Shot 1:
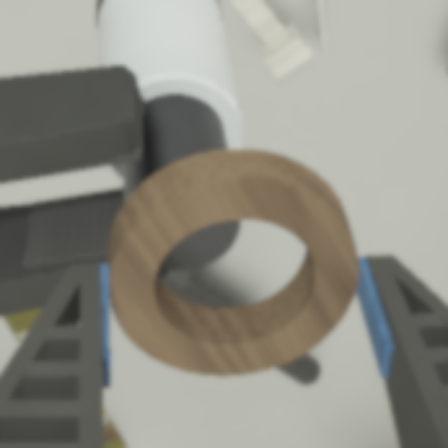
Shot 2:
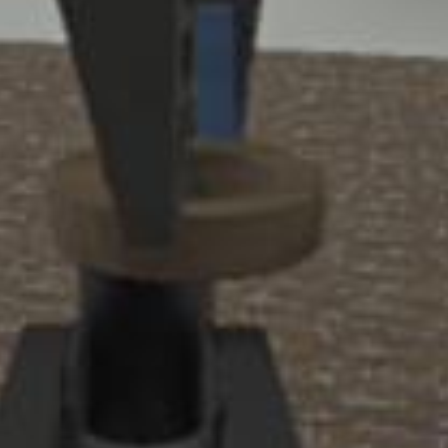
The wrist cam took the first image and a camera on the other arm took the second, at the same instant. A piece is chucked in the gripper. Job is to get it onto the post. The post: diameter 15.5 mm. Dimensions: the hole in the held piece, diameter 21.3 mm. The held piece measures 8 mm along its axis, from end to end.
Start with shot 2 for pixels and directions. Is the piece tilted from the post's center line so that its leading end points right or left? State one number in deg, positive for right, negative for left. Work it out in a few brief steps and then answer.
Leading end at (186, 234)
10 mm back along its center line: (187, 155)
If it were straight, that would be at (187, 155)
The difference has a component of 0.0 px right
At about 8.43 px/mm, that's 0.0 / 8.43 = 0.0 mm
Its back end leans asin(0.0 / 10) = 0° that way
Answer: 0

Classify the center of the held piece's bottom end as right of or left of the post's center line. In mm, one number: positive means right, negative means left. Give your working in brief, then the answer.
Leading end at (186, 234), post at (142, 250)
Gap along the axis ≈ 0.1 mm
Pushed straight on, it lands at (186, 236)
Its miss has a component of 44.7 px right
Scale that way ≈ 8.39 px/mm
Offset = 44.7 / 8.39 = 5.3 mm
Answer: 5.3

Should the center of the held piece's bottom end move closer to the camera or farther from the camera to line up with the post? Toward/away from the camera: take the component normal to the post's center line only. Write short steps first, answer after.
Shot 2: leading end at (186, 234), post at (142, 250)
Shot 1: leading end at (229, 248), post at (183, 225)
Let g be the gap along the axis, d the offset away from shot 2's camera, and s the offset to the right in shot 2
s ≈ 5.3 mm
In shot 2 it looks 1.9 mm out along the axis: 0.94 g + 0.33 d - 0.01 s = 1.9
In shot 1 it looks 5.8 mm across the axis (right is positive): 1.0 d + 0.1 s = 5.8
Solving: g = 0.2 mm, d = 5.3 mm
Answer: closer
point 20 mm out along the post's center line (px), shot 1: (194, 322)
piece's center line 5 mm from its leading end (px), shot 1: (232, 271)
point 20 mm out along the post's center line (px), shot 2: (141, 84)
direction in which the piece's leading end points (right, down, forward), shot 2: [0.00, 0.92, 0.39]
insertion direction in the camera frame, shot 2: [0.00, 0.92, 0.39]
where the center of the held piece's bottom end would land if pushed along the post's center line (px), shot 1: (229, 248)
